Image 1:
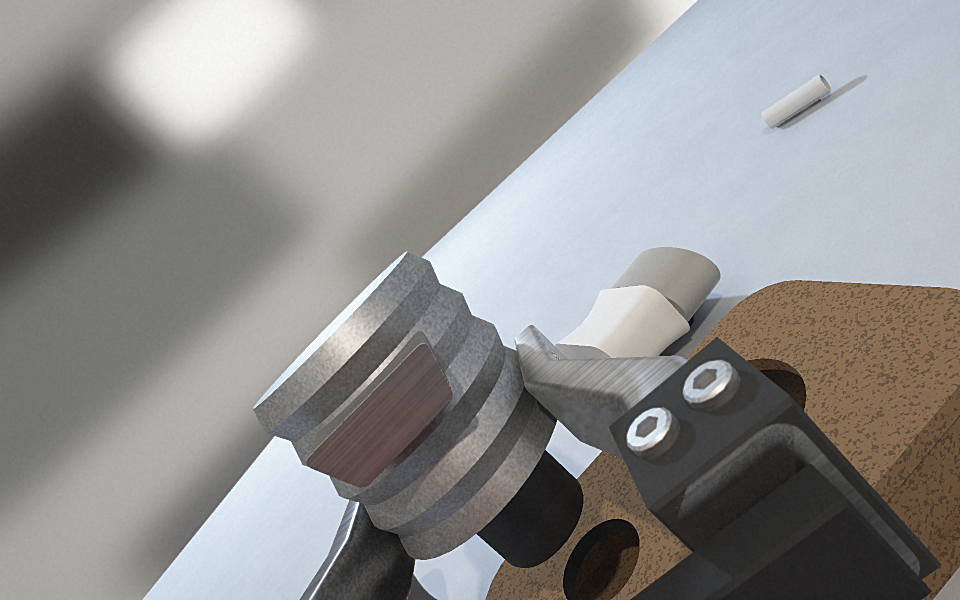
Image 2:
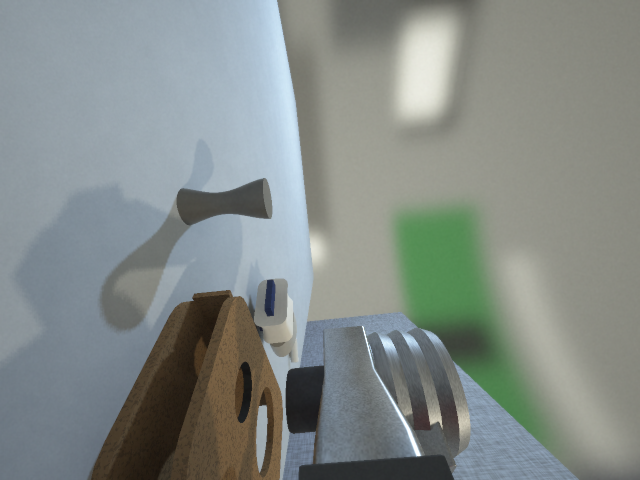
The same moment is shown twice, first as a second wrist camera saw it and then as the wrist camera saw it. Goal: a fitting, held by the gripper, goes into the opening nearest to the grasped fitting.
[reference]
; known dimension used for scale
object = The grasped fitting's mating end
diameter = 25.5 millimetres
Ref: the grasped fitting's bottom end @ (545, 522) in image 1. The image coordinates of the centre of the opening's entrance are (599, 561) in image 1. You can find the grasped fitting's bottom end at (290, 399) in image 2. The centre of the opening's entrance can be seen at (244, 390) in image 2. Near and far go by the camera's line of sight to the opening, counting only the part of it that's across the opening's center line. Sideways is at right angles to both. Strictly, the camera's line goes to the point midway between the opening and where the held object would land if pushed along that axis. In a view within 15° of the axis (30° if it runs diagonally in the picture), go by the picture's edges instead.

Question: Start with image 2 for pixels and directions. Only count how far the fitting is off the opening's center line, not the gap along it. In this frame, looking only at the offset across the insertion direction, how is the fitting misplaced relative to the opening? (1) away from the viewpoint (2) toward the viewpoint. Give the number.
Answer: 2

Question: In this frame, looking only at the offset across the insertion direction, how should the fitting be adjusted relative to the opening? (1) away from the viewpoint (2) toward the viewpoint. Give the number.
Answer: 1
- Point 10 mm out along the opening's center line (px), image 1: (574, 538)
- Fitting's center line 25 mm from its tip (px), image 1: (473, 456)
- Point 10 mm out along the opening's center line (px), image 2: (264, 388)
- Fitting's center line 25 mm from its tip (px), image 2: (343, 394)
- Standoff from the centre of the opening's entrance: 23.0 mm
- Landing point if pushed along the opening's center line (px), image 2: (240, 404)
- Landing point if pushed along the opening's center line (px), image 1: (607, 578)

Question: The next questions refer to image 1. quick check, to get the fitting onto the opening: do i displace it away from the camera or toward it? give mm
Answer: away from the camera, 6.3 mm
